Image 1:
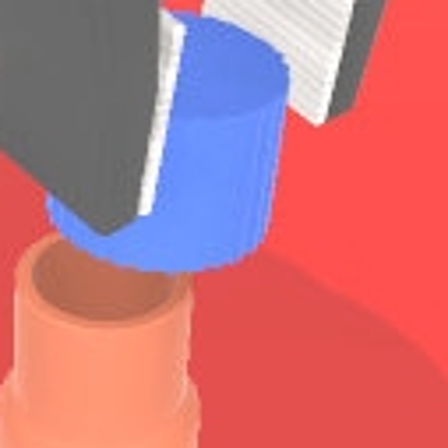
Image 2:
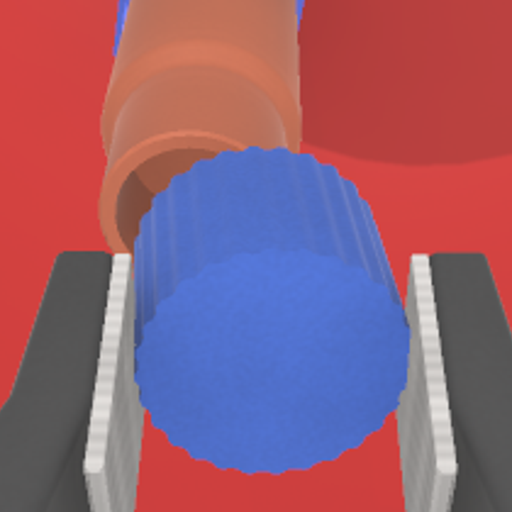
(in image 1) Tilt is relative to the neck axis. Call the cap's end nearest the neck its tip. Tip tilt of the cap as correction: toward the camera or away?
As correction, the tip should be tilted 4.8° away from the camera.

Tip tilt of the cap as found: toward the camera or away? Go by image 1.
As found, the tip is tilted 4.8° toward the camera.

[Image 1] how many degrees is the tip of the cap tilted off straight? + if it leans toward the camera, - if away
+4.8°

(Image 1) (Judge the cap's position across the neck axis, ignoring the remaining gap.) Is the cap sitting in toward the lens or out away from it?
out

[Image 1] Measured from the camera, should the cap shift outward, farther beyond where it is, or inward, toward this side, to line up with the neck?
Inward

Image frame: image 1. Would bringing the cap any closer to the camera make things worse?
No

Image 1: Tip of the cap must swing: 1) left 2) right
2

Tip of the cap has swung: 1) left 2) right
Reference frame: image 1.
1

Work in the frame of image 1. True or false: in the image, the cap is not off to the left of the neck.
True

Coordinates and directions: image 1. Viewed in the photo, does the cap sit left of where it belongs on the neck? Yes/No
No

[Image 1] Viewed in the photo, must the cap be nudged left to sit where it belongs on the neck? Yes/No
Yes
